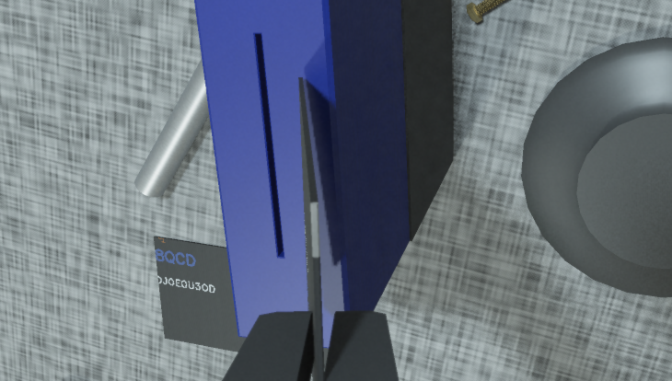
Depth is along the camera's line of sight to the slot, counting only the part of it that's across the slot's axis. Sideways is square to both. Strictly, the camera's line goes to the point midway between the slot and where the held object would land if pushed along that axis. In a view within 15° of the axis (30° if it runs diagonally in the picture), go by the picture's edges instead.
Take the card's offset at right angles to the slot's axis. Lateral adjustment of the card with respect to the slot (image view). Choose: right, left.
Left

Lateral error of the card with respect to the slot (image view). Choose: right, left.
Right

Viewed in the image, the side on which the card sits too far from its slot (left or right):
Right

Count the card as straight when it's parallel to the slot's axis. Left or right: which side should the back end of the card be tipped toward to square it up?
Left

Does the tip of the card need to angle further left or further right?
Further right

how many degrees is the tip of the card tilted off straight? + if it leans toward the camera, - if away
-21°

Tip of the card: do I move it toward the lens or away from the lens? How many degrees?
Toward the lens, 21°

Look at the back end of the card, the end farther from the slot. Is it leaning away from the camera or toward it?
Toward it
